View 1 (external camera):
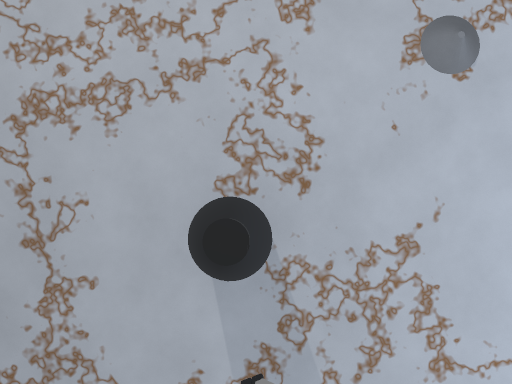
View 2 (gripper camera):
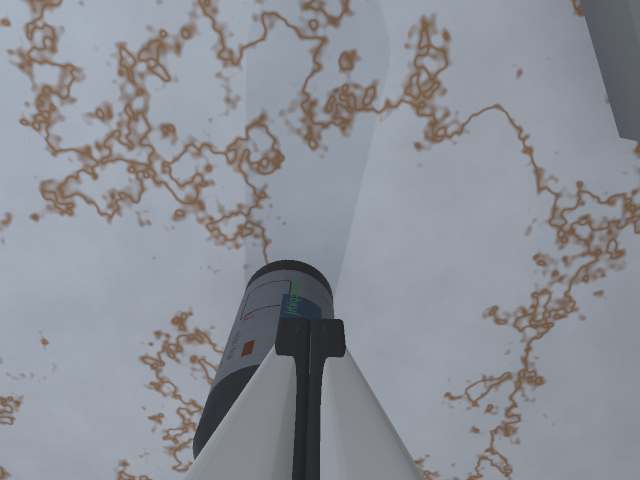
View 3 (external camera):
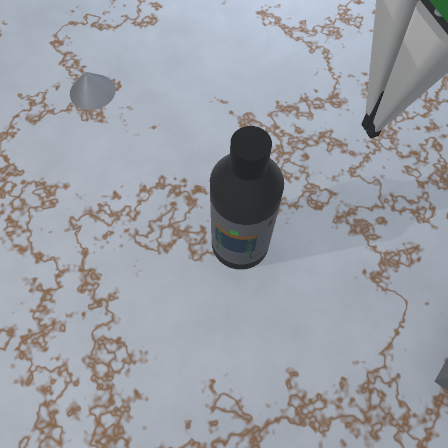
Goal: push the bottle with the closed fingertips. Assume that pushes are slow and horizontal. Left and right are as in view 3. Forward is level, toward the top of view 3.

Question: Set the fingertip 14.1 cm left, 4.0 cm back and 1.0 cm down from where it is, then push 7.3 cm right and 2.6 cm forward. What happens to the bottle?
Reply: It starts to tip over.
